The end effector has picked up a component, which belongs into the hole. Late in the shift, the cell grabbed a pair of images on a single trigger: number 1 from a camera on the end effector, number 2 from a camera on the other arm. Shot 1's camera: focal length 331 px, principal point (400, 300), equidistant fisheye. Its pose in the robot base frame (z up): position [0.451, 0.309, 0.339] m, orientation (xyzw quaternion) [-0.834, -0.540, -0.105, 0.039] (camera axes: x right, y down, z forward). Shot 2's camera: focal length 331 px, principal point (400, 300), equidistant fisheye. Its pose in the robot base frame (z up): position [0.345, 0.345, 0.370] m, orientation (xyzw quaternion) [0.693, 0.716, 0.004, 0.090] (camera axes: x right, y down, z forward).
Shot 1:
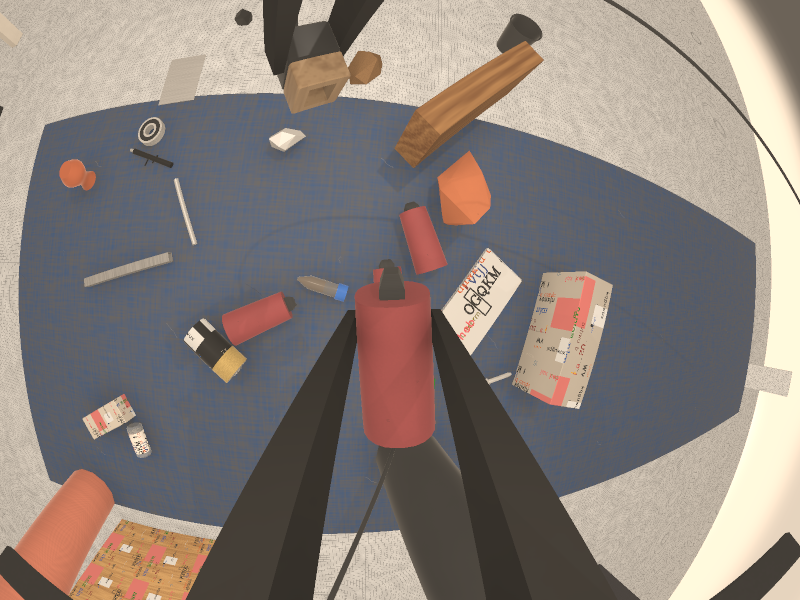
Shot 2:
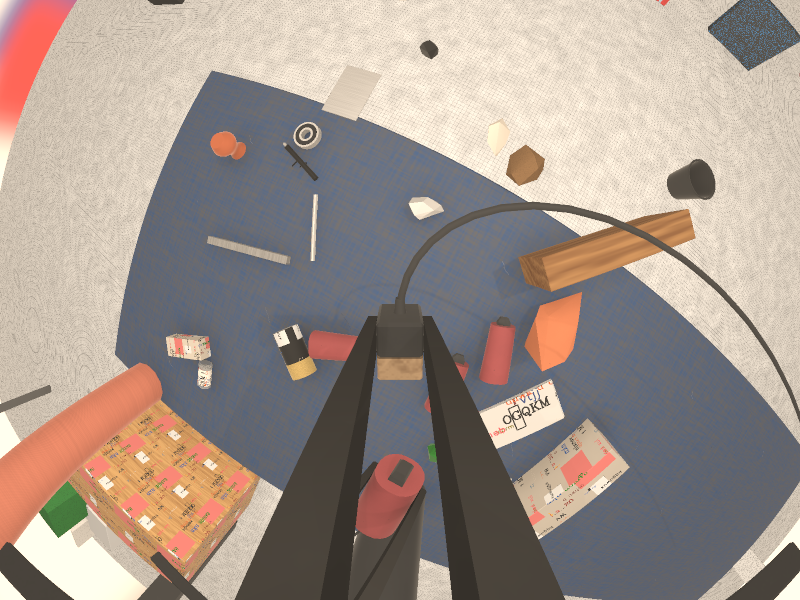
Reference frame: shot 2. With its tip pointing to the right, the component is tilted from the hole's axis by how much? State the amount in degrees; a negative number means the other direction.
15
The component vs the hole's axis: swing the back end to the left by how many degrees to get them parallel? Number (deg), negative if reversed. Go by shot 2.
-15
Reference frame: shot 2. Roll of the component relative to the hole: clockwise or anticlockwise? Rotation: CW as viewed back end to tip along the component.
Anticlockwise
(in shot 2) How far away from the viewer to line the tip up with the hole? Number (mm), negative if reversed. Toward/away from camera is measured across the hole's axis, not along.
-4.0
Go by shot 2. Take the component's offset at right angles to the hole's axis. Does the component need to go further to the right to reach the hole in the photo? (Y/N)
N
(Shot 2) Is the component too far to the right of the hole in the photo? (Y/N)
Y
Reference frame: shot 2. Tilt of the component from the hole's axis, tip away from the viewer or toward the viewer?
Toward
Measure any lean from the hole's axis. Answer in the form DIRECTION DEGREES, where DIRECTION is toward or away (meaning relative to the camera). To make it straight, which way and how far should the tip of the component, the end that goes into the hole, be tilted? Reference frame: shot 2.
away 10
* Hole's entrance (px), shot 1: (319, 95)
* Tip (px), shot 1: (391, 270)
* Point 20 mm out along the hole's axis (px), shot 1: (339, 147)
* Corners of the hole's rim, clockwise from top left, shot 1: (309, 90), (337, 83), (327, 100), (303, 107)
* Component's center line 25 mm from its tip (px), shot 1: (394, 332)
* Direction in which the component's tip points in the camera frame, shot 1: [-0.04, -0.93, -0.37]
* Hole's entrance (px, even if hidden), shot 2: (399, 365)
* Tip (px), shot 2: (404, 466)
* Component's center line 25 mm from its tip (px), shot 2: (392, 487)
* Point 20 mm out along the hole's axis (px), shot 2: (399, 404)
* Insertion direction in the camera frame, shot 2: [0.00, -0.95, -0.32]
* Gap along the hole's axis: 66.7 mm
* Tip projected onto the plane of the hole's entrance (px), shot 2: (405, 361)
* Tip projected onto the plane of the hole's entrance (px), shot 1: (323, 98)
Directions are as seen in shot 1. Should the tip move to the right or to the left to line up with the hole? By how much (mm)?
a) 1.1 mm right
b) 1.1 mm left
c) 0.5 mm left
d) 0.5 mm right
b
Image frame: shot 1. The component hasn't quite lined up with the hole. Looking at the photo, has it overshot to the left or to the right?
It has overshot to the right.
